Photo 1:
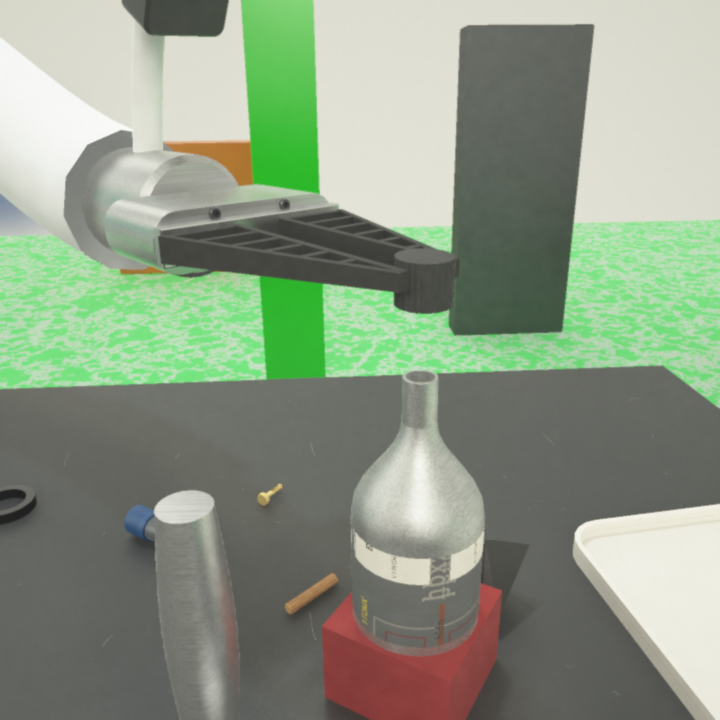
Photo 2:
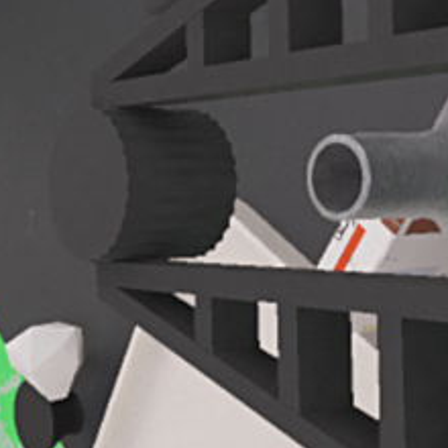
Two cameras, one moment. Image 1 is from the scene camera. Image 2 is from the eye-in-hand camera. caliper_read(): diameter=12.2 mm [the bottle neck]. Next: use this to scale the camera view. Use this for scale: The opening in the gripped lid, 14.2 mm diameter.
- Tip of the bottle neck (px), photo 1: (420, 376)
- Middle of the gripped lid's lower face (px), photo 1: (423, 304)
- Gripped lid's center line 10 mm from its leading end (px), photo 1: (424, 274)
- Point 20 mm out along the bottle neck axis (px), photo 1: (421, 319)
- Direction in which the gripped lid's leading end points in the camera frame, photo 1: [0.00, 0.91, 0.40]
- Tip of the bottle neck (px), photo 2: (336, 177)
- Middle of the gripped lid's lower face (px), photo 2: (191, 183)
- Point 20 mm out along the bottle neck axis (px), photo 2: (224, 180)
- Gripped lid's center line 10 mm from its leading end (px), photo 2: (126, 183)
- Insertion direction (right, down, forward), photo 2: [0.86, -0.02, 0.51]
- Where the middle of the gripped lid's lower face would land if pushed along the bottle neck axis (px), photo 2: (335, 179)
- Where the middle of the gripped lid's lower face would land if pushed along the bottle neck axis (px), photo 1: (421, 376)
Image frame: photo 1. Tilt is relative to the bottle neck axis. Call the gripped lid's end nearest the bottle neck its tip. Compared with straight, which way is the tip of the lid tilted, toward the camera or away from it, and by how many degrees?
Away from the camera, 2°
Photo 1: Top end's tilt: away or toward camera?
toward
